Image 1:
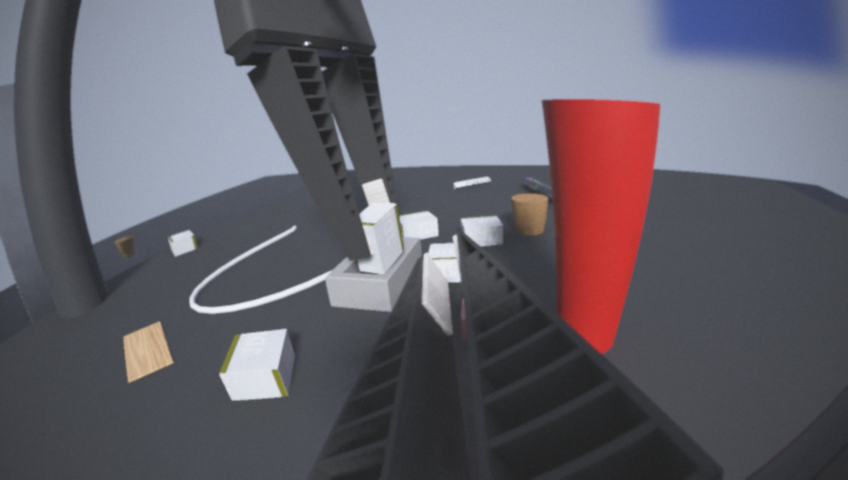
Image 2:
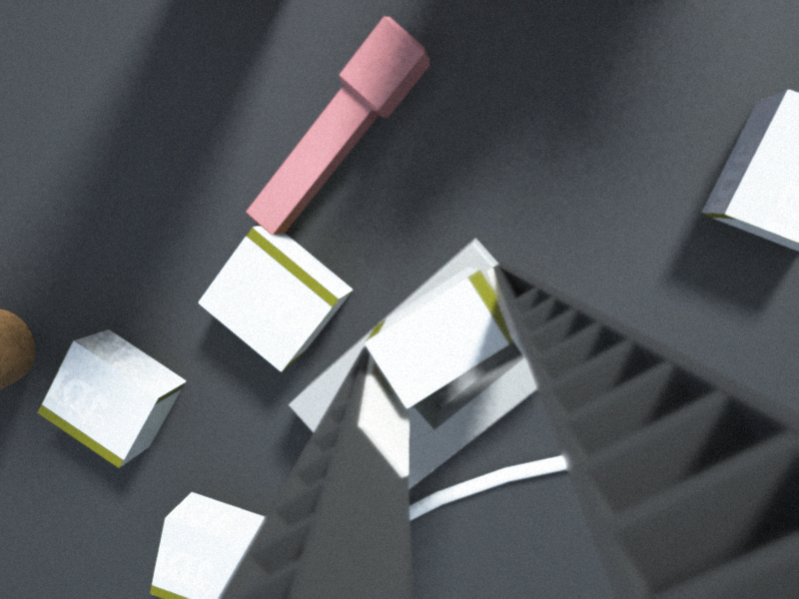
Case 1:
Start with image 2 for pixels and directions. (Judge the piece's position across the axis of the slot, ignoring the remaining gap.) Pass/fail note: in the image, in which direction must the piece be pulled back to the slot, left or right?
Right
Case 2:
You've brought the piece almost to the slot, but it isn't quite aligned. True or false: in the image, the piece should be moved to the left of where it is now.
False
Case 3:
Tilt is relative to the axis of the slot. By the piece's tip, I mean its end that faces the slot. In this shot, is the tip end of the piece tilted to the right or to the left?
It's tilted to the left.
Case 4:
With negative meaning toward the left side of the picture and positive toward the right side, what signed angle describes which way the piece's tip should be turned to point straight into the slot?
+7°
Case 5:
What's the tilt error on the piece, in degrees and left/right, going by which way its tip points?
7° left
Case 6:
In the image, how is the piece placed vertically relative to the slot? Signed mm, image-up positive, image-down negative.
+10 mm
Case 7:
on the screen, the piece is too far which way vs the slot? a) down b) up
b
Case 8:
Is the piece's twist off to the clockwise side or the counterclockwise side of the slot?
clockwise
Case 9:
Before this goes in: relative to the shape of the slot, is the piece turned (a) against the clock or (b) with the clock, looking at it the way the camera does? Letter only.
b
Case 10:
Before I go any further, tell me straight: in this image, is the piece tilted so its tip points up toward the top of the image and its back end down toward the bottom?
No
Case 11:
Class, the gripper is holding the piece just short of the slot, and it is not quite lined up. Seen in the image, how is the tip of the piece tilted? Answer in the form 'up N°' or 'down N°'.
down 6°
